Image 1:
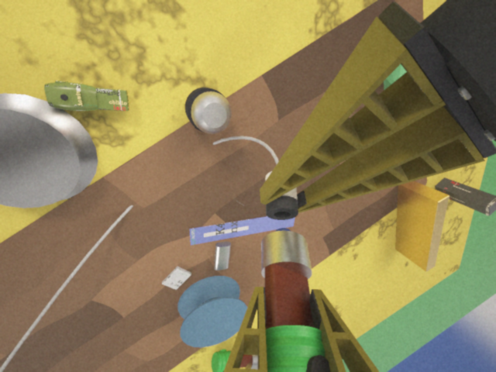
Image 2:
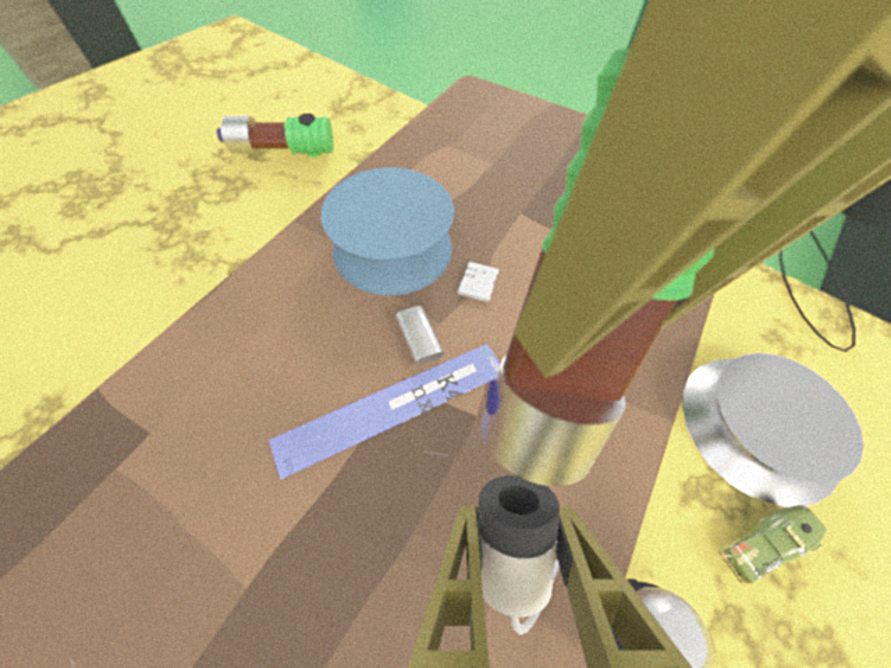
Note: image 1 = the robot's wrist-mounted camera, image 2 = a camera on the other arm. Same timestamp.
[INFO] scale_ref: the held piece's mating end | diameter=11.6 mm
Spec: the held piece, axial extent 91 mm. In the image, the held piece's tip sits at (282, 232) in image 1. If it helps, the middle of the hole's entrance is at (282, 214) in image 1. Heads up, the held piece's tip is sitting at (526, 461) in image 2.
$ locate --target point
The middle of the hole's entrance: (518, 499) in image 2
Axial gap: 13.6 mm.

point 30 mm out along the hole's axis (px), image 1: (284, 258)
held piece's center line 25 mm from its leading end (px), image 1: (286, 268)
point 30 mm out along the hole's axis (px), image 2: (524, 405)
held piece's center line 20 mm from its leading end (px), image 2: (550, 407)
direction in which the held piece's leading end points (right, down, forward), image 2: [-0.19, 0.83, 0.52]
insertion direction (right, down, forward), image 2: [0.00, 0.95, 0.31]
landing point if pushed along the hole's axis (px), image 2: (523, 502)
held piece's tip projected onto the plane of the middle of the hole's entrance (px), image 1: (282, 213)

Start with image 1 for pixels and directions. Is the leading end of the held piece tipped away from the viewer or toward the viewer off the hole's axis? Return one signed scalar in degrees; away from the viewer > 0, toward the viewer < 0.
18

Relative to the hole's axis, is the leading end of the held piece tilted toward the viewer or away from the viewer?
away

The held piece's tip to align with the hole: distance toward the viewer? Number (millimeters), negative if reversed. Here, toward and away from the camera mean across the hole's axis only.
-1.6

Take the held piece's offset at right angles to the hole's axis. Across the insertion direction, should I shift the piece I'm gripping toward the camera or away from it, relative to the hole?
I should shift it away from the camera.

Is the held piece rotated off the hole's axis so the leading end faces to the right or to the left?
left

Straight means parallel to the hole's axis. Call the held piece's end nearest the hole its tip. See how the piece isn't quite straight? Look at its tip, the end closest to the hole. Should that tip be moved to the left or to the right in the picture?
Right

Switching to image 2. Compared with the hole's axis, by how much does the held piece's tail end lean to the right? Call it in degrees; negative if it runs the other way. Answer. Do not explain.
14
